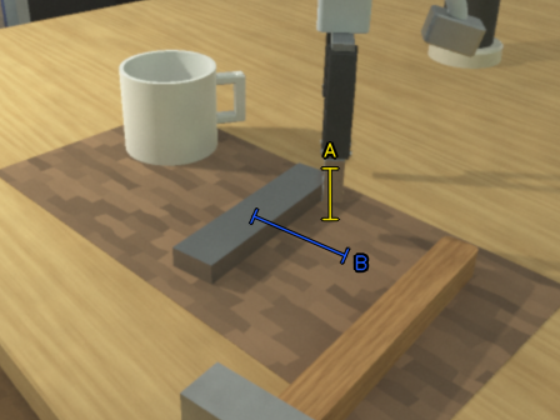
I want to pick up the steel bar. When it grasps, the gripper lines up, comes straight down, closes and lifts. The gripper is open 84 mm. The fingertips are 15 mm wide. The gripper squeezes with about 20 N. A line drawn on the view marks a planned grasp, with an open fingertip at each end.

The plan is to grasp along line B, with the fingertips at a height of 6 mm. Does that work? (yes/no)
no
